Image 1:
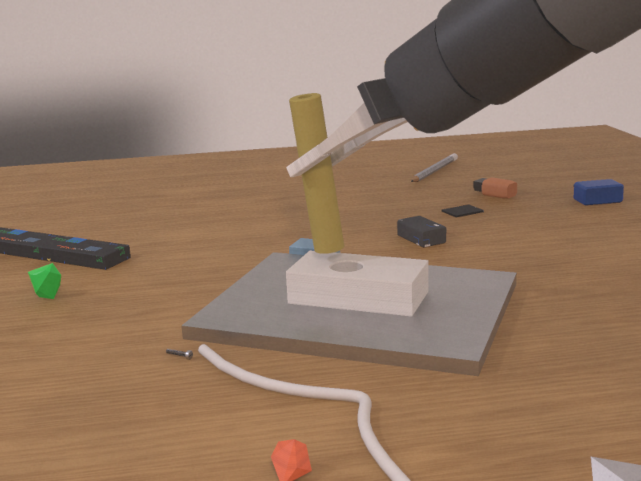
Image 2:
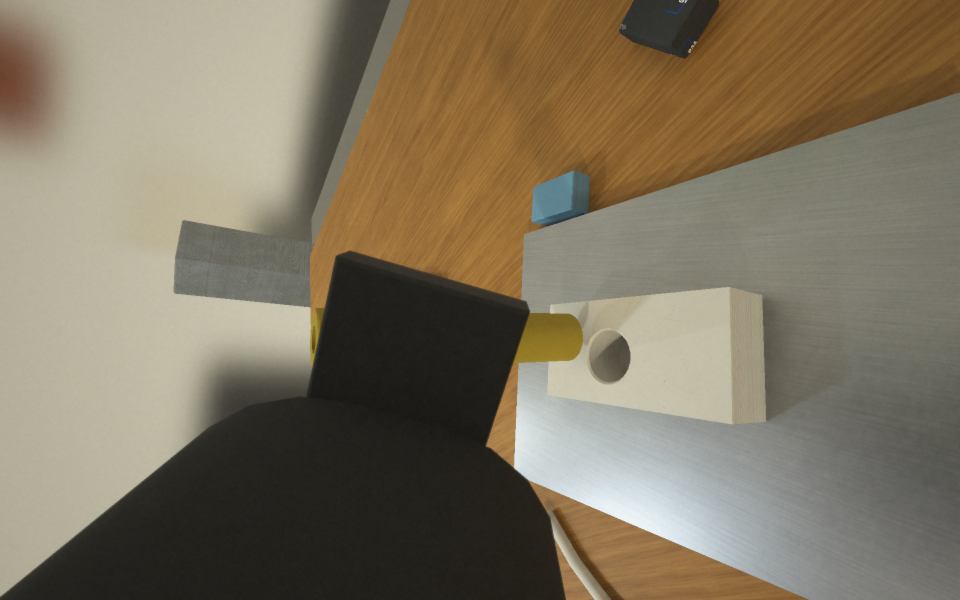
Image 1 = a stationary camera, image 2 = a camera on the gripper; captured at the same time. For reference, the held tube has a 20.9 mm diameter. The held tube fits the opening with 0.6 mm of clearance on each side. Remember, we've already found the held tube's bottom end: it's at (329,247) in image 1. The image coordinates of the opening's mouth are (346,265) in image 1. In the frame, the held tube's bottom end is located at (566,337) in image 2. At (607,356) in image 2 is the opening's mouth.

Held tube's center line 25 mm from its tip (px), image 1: (323,213)
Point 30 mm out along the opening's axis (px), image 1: (345,223)
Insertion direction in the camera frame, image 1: [0.04, 0.95, 0.31]
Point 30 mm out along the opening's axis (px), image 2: (555,352)
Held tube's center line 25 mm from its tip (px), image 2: (519,337)
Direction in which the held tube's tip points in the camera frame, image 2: [0.88, 0.03, 0.47]
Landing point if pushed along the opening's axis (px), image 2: (581,338)
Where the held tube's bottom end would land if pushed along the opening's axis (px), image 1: (329,260)
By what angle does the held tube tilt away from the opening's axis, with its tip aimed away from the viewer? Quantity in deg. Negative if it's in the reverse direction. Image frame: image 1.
2
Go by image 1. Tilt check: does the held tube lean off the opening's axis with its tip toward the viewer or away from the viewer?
Away
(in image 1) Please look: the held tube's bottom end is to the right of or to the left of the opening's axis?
Left
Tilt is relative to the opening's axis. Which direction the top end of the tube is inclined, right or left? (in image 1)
It is inclined to the left.
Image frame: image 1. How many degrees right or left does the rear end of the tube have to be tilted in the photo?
6° right.
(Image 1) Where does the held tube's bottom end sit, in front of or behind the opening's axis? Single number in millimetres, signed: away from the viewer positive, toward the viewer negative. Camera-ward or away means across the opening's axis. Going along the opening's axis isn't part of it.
12.1
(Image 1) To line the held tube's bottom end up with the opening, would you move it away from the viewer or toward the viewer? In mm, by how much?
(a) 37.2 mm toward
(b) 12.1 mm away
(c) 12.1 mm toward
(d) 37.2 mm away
c
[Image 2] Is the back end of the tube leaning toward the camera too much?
No
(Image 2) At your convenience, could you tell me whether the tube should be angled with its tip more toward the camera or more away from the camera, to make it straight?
Away
